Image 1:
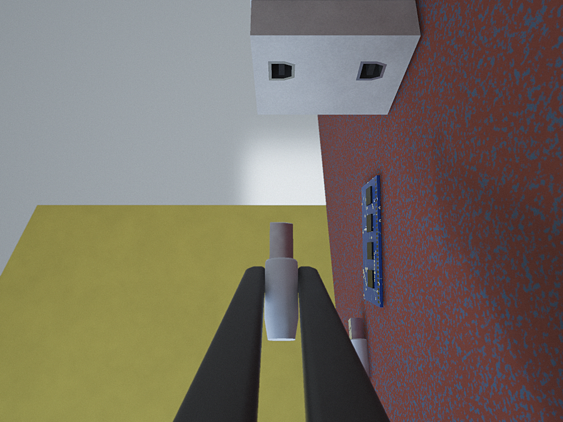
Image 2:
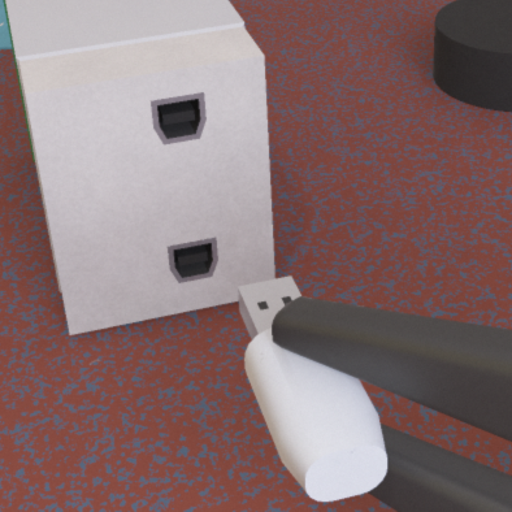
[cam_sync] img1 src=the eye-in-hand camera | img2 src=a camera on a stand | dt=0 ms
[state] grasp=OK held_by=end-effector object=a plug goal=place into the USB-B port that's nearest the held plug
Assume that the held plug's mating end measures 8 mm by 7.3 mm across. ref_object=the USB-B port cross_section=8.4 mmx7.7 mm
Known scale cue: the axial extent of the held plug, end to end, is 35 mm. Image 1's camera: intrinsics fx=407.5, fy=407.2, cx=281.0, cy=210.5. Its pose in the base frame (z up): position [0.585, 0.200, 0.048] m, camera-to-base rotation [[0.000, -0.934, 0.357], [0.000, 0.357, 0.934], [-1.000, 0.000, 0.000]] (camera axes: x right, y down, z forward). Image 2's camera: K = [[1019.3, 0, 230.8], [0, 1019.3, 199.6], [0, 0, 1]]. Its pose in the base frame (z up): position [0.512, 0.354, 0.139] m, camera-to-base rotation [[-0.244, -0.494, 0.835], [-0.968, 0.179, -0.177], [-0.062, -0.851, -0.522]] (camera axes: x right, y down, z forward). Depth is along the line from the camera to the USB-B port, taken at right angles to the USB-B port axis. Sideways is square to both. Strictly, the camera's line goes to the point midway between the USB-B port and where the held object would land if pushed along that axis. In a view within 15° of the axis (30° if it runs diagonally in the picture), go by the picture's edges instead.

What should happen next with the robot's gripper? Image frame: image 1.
It's lined up and straight, so slide it straight in.
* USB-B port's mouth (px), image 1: [281, 71]
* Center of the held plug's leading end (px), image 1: [281, 226]
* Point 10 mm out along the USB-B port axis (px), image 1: [281, 93]
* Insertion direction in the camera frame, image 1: [0.00, -0.93, 0.36]
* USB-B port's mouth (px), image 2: [179, 119]
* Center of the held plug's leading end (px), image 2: [265, 300]
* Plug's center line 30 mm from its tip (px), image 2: [332, 442]
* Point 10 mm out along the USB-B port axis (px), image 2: [190, 142]
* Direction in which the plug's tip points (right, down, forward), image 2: [-0.24, -0.49, 0.83]
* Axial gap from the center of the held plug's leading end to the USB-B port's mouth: 61.9 mm
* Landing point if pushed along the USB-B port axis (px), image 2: [179, 119]
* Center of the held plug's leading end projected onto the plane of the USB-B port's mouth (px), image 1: [281, 71]
